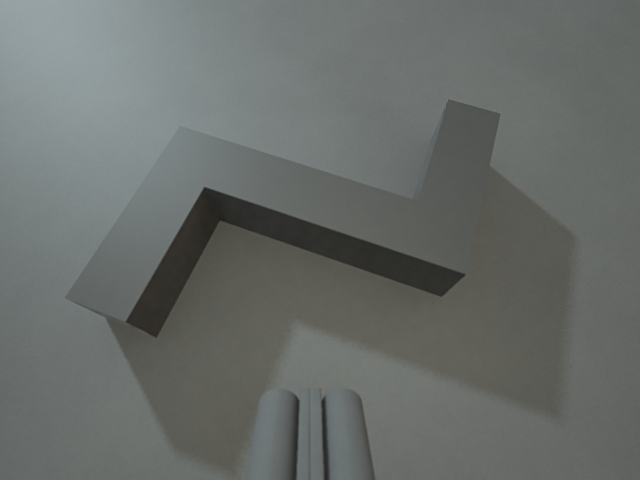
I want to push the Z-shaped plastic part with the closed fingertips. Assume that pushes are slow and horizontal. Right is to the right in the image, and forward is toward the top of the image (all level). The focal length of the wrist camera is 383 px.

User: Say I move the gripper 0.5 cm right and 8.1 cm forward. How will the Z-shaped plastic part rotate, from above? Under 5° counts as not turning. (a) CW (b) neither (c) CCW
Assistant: c

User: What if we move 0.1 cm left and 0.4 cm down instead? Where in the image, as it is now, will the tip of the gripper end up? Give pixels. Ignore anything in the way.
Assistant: (304, 412)

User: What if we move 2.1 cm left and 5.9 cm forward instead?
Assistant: (242, 192)
